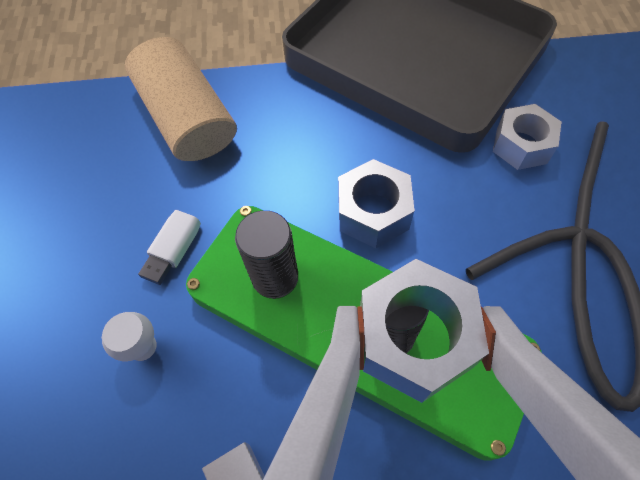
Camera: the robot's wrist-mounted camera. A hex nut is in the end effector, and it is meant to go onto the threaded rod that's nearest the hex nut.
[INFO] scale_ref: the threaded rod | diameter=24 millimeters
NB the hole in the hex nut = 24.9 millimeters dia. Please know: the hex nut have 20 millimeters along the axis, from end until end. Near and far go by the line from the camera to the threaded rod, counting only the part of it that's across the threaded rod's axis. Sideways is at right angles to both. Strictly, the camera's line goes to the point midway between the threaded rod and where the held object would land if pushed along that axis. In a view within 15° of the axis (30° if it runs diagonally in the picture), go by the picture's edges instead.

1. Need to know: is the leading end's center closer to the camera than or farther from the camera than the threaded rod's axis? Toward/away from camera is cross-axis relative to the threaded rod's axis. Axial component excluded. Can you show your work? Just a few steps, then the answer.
Leading end at [414, 338], threaded rod at [400, 300]
Gap along the axis ≈ 4.9 mm
Pushed straight on, it lands at [412, 342]
Its miss has a component of 33.8 px closer to the camera
Scale that way ≈ 2.51 px/mm
Offset = 33.8 / 2.51 = 13.5 mm
Final answer: Closer
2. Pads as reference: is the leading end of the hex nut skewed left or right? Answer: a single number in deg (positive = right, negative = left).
0
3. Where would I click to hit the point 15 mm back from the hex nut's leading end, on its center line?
[420, 326]
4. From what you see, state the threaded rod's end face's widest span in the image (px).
57
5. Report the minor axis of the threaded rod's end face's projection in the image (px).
52
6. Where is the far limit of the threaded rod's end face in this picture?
[410, 276]
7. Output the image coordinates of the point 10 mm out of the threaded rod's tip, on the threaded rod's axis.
[403, 290]
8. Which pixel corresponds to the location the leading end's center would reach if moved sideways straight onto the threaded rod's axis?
[401, 295]
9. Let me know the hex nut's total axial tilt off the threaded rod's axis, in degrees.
0
